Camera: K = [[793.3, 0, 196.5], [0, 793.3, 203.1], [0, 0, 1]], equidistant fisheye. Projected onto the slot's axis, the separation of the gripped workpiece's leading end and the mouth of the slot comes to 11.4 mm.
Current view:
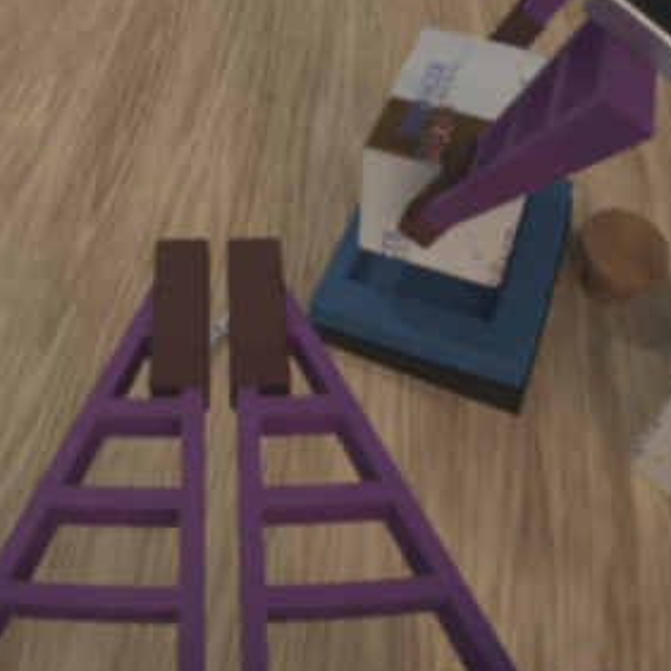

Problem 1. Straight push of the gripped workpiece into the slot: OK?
Yes. It's lined up and straight, so guide it straight in.

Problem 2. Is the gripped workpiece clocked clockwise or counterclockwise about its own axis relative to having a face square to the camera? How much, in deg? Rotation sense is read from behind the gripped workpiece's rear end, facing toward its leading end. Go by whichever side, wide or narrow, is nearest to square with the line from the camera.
8.5° clockwise
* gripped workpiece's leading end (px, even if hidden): (454, 199)
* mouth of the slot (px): (446, 226)
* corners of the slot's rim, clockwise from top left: (407, 146), (534, 180), (492, 323), (344, 278)
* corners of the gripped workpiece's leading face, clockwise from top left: (418, 127), (533, 157), (494, 286), (363, 247)
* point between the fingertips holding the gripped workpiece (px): (450, 145)
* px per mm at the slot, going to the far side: 2.5
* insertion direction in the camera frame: [0.12, 0.70, 0.71]
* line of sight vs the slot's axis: 43.0°
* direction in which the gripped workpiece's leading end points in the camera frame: [0.12, 0.69, 0.71]
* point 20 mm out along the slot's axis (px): (454, 176)
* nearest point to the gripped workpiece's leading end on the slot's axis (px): (451, 198)
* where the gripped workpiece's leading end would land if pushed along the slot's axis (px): (450, 227)
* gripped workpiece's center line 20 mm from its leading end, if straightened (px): (462, 145)
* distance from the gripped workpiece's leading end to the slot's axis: 0.001 m
